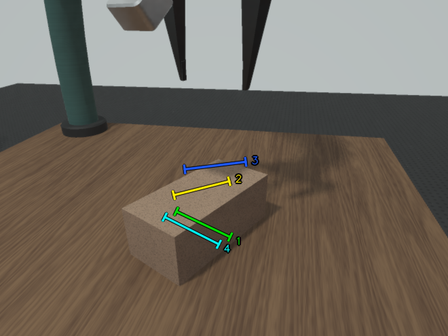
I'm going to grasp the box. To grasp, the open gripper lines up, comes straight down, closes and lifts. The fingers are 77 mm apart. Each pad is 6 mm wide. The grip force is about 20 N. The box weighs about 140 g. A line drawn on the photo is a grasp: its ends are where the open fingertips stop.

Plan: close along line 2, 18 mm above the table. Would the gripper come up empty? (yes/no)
yes
